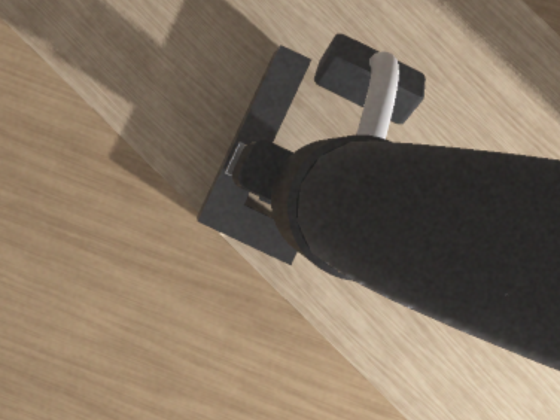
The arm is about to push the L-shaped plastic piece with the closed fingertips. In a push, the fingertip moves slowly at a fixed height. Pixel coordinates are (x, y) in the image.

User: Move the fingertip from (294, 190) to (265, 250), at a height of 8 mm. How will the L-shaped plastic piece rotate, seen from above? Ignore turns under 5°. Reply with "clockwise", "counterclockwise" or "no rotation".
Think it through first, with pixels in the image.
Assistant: In the image, it goes mostly down.
The center of mass is at (255, 164).
The push's line passes right of the center of mass.
Pushing down, right of the center of mass, turns it clockwise.
Answer: clockwise
